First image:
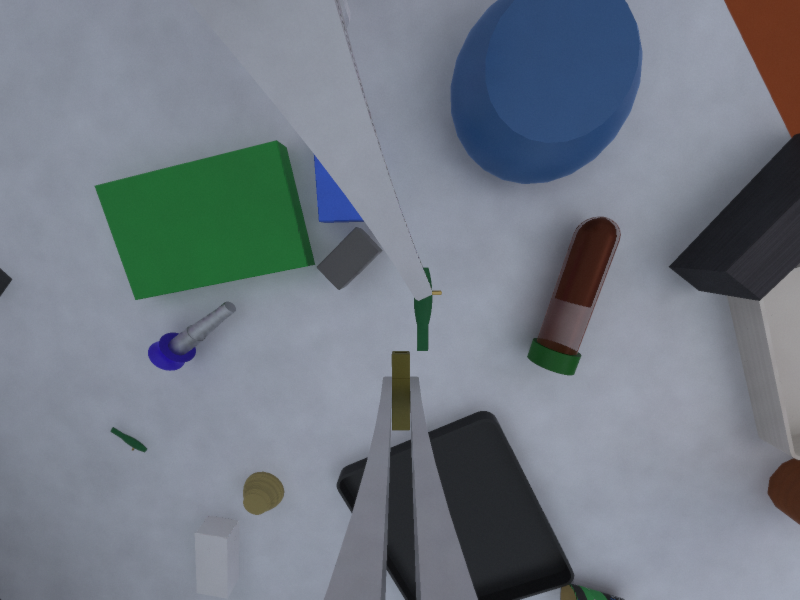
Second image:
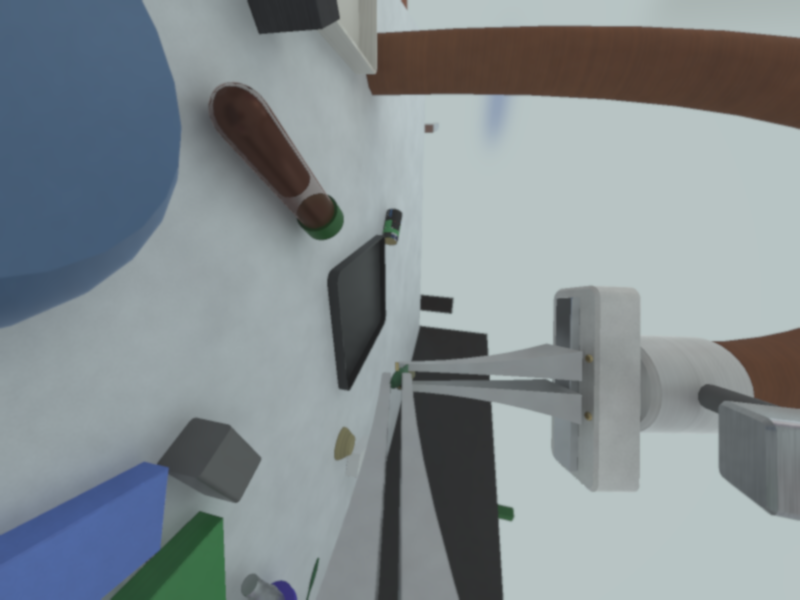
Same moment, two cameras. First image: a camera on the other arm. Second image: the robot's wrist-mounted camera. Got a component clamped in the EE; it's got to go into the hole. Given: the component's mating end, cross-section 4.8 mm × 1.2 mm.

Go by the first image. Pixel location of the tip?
(422, 350)
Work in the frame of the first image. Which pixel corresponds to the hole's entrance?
(400, 352)
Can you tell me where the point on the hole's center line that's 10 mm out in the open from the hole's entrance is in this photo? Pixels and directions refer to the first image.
(400, 330)
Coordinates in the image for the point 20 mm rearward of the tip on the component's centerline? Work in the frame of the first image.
(423, 304)
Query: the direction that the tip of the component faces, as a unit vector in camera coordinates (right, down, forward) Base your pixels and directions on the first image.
[0.00, 0.99, 0.15]
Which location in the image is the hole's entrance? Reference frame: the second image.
(401, 383)
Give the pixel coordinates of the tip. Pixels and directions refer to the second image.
(407, 368)
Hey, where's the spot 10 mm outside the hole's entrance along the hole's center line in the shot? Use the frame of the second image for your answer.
(397, 387)
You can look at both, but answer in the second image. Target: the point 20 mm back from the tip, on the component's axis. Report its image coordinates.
(399, 376)
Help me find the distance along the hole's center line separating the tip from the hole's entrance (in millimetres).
2 mm
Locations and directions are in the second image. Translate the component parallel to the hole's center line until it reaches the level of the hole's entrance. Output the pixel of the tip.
(408, 367)
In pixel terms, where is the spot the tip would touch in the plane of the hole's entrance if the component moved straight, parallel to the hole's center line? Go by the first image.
(422, 355)
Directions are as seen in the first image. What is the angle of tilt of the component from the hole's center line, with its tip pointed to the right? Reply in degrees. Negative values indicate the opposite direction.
0
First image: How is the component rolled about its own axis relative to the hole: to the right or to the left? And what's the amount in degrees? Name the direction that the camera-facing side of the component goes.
Can't tell exactly from this view: probably between 18° left and 11° right. A closer look or another angle would help.
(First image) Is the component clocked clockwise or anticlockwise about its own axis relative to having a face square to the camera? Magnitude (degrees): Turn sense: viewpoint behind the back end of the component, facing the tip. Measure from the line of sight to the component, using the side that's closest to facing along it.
Hard to tell from this view: probably between 11° clockwise and 31° anticlockwise. A closer look or another angle would help.
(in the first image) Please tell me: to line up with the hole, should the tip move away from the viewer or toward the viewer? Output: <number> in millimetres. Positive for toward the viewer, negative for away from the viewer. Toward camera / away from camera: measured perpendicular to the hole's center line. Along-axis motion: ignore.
-4
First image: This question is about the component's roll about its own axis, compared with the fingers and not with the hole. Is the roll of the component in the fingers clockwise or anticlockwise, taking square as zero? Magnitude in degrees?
Hard to tell from this view: somewhere between 5° clockwise and 24° anticlockwise. A closer look or another angle would help.
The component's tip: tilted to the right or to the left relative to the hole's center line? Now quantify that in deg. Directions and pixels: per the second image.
0°
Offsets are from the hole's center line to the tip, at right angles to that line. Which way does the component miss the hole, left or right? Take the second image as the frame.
right
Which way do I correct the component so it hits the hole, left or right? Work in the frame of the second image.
left
